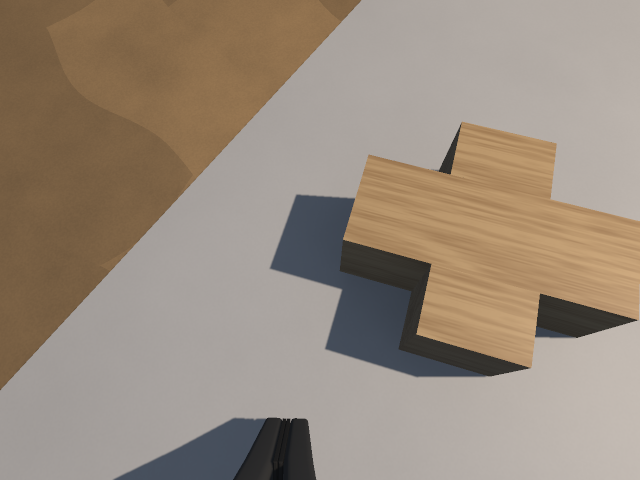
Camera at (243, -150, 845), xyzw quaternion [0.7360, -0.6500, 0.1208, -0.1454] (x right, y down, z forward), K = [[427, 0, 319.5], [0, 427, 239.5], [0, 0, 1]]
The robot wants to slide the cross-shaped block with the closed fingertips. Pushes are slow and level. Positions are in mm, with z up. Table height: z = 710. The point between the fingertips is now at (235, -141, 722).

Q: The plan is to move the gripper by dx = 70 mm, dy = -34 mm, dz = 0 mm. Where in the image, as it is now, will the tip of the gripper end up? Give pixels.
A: (424, 213)

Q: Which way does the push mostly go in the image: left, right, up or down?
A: up

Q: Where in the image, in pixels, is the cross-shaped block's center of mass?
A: (475, 248)

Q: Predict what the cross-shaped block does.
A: It slides, and turns clockwise by about 20° (seen from above).

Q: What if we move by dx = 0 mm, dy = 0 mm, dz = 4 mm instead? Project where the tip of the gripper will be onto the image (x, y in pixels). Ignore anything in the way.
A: (285, 440)

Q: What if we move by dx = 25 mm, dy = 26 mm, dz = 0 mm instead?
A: (212, 330)
